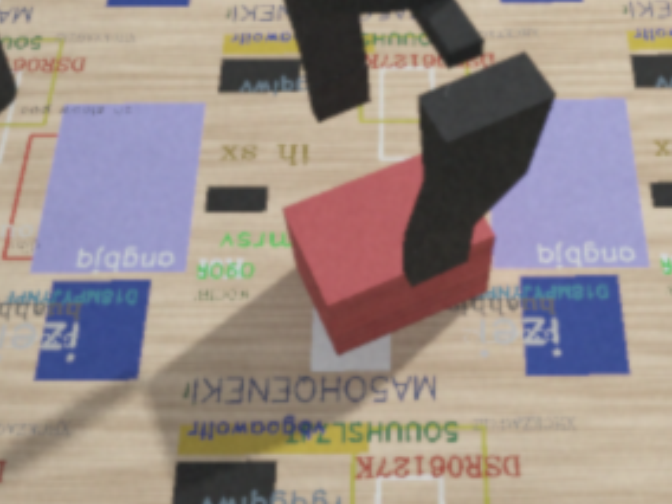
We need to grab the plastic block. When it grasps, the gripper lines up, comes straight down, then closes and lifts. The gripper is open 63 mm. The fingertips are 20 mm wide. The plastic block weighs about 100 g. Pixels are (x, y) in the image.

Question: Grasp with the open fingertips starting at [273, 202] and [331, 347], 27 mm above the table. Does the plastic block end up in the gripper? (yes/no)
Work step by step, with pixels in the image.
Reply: Way in: clear.
The fingers overlap it by 18 mm from their tips.
Width at the pads: 41 mm
Once gripped, the pads press on it head-on.
Weight: about 100 g
Center of mass: [389, 251], 29 mm horizontally from the middle of where it's gripped
The pads can hold that.
Answer: yes
